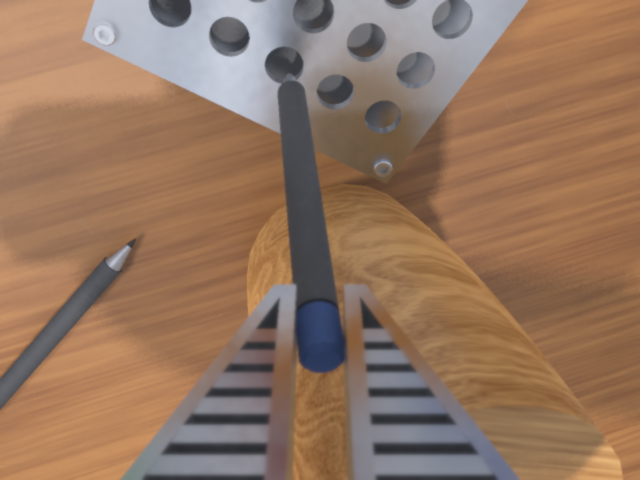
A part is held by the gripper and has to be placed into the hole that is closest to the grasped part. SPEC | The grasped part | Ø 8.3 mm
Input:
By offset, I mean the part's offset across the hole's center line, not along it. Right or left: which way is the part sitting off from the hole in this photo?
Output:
right
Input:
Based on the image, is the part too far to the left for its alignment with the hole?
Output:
No
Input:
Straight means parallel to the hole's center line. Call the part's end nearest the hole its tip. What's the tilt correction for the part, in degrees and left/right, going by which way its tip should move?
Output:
3° right
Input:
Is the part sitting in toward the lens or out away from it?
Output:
out
